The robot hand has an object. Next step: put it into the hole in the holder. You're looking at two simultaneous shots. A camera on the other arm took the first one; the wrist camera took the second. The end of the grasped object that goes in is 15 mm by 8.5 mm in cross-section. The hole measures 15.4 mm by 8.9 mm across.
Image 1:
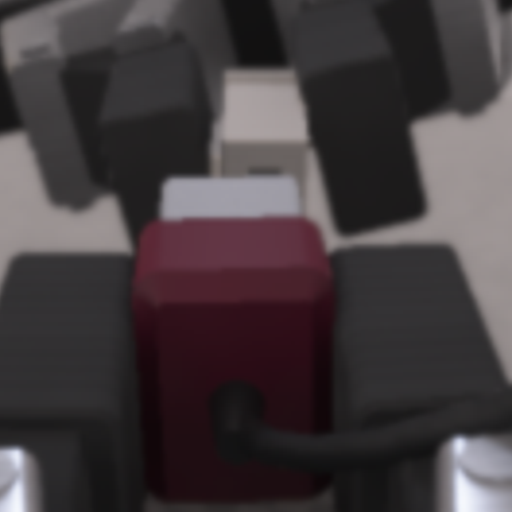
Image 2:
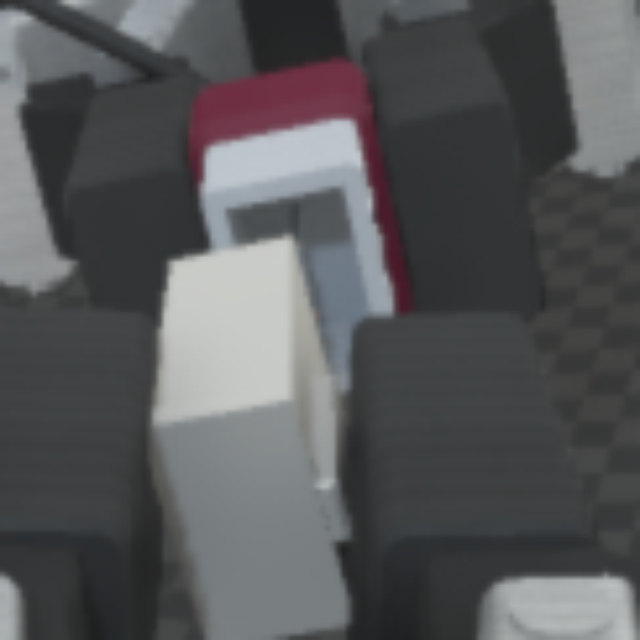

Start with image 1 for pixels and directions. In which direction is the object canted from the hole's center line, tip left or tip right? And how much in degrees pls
1° left

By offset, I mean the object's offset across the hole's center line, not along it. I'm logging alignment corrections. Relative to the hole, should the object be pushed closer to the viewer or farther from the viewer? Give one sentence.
It should be pushed farther from the viewer.

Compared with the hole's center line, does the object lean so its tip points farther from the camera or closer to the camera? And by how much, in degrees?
2° closer

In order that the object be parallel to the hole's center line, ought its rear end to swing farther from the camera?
no

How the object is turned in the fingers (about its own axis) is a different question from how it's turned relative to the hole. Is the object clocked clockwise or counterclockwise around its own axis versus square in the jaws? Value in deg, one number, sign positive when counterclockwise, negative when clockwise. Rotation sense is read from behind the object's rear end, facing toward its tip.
14

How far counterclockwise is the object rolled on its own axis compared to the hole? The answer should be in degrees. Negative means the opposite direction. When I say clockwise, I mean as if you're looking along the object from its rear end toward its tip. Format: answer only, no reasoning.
1

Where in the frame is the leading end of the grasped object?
(264, 212)

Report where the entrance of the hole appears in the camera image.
(232, 270)

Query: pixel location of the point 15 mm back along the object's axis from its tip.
(263, 164)

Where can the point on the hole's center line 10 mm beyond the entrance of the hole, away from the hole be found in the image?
(231, 227)

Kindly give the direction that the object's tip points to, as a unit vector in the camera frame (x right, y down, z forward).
[0.00, 0.17, -0.99]

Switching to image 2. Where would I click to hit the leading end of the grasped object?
(257, 339)

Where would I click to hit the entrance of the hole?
(305, 289)

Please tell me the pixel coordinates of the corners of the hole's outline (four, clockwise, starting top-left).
(225, 209), (342, 185), (382, 365), (269, 387)

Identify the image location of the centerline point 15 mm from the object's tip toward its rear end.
(252, 451)

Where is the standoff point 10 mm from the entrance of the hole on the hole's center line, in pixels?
(308, 346)

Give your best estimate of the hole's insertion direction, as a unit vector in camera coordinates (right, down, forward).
[0.01, -0.20, 0.98]

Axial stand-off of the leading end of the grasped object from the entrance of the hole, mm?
10.4 mm

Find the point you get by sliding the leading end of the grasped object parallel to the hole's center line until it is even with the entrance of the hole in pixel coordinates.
(258, 281)

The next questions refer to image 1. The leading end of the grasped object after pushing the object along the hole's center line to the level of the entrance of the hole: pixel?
(268, 255)

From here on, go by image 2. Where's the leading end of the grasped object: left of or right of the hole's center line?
left

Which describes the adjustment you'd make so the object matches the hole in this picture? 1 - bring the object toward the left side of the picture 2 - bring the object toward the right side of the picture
2
